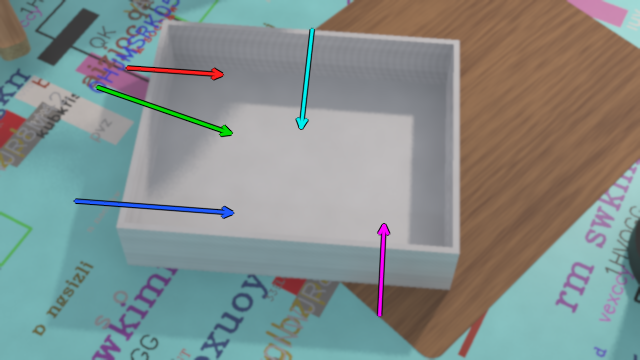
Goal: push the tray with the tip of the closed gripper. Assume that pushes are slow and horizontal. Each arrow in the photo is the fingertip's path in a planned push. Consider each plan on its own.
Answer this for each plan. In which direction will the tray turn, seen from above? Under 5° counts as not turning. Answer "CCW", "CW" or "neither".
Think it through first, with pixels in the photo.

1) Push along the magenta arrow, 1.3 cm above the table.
Center of mass: (299, 156)
Path: (379, 315) to (384, 225)
Looking along the push, its line passes 5.9 cm right of the center of mass.
Pushing on the right turns it counterclockwise.
Answer: CCW

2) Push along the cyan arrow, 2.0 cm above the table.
Center of mass: (299, 156)
Path: (312, 29) to (301, 127)
Looking along the push, its line passes 0.1 cm right of the center of mass.
That leaves almost no lever to turn it.
Answer: neither

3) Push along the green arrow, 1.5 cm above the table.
Center of mass: (299, 156)
Path: (98, 87) to (230, 133)
Looking along the push, its line passes 0.1 cm right of the center of mass.
That leaves almost no lever to turn it.
Answer: neither
